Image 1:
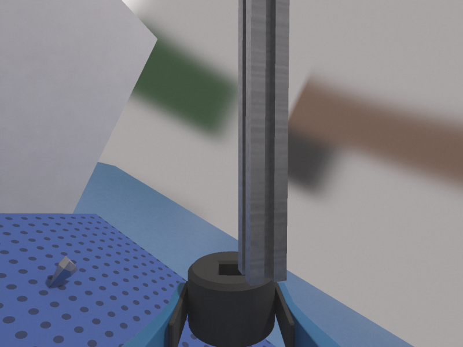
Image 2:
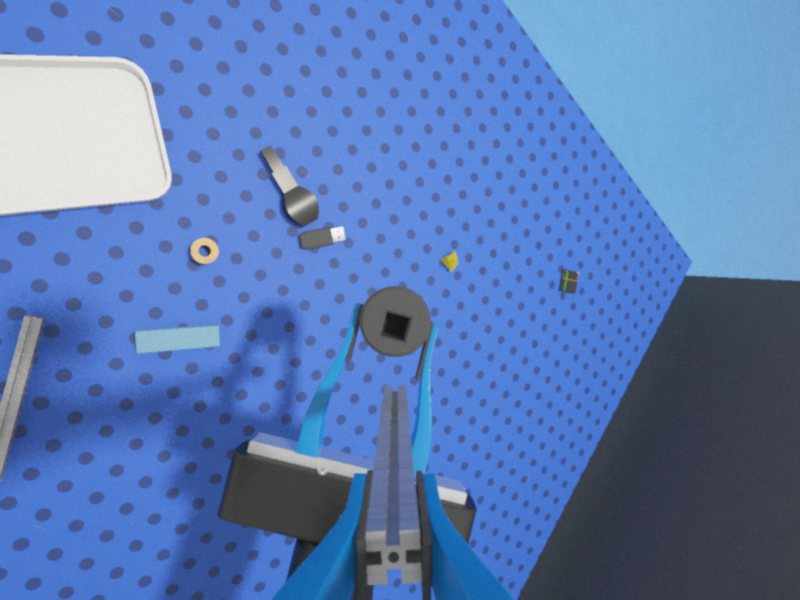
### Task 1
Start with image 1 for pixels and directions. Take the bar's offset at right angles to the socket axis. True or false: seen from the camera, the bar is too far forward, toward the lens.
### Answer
True

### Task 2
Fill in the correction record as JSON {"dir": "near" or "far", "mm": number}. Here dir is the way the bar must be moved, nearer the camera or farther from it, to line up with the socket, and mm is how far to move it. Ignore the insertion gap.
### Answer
{"dir": "far", "mm": 29.4}

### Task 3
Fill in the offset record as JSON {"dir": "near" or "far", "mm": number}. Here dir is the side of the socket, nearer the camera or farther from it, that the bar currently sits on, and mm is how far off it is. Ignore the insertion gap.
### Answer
{"dir": "near", "mm": 29.4}

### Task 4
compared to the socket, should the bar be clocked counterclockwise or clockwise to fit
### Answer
clockwise

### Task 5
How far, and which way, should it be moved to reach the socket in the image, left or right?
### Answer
9.0 mm left
